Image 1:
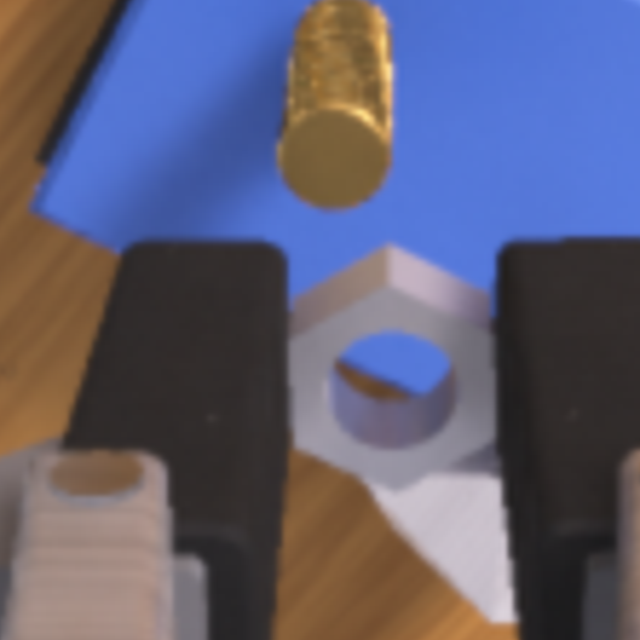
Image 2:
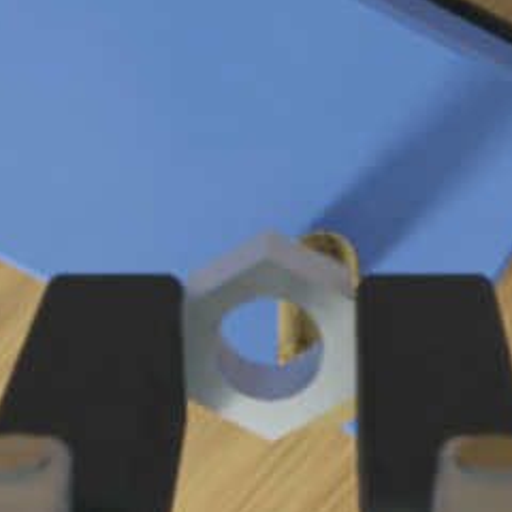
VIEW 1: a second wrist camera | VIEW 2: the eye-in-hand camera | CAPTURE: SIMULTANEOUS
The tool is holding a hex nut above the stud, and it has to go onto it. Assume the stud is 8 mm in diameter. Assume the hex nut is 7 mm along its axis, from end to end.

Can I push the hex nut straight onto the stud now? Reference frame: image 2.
No. Shift the hex nut 4.2 mm right and 10.0 mm farther from the camera. Then guide it straight on.
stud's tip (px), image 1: (334, 159)
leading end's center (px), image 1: (392, 345)
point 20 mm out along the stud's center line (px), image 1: (325, 276)
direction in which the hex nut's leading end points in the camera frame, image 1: [-0.02, -0.29, 0.96]
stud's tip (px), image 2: (320, 391)
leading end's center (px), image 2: (271, 315)
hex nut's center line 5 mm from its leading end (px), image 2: (270, 341)
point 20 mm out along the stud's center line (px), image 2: (320, 507)
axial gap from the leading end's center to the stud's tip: 8.0 mm
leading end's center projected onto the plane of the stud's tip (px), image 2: (274, 278)
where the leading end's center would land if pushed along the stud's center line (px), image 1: (391, 295)

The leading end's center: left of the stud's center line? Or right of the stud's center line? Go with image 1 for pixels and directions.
right

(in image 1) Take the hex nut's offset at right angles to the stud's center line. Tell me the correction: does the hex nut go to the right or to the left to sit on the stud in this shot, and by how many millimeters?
To the left, 4.2 millimeters
